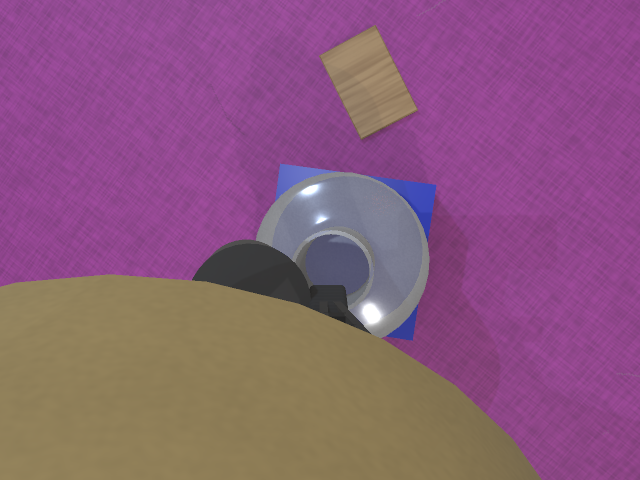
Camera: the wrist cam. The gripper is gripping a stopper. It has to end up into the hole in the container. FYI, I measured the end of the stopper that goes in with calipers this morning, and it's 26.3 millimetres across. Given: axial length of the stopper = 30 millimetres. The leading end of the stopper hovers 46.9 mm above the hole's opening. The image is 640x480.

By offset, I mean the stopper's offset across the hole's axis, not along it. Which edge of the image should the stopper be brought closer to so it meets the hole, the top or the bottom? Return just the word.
bottom

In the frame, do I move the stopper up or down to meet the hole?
down

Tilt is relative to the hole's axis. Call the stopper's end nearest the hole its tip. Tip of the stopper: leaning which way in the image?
Left

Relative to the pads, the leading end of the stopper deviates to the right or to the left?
left

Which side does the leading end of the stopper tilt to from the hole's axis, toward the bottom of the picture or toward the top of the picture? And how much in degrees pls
1 degree up
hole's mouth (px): x=331, y=272
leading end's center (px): x=246, y=284
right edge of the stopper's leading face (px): x=291, y=283
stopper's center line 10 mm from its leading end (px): x=247, y=290
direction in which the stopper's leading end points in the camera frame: [-0.14, -0.07, 0.99]
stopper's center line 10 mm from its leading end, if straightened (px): x=237, y=290
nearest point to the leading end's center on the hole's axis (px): x=316, y=292
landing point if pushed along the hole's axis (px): x=276, y=265
